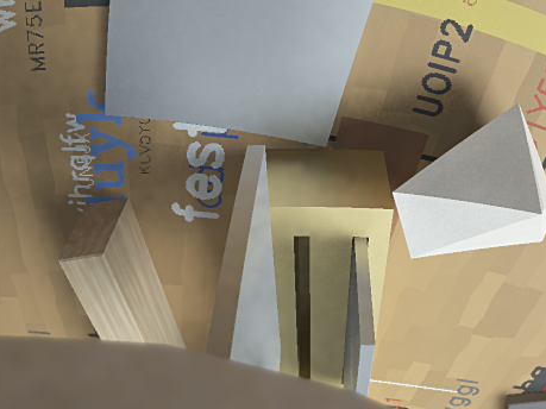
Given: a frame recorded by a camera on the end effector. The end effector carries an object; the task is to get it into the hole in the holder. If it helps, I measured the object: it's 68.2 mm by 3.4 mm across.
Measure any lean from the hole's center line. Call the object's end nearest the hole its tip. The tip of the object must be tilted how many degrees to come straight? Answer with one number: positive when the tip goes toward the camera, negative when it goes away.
-4°
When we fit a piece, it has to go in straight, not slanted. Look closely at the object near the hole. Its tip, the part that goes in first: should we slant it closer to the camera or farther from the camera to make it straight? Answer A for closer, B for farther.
B
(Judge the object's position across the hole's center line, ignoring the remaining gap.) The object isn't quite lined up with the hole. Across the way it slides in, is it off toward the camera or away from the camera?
toward
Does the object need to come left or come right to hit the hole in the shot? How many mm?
Right, 11 mm
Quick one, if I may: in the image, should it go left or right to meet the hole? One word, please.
right
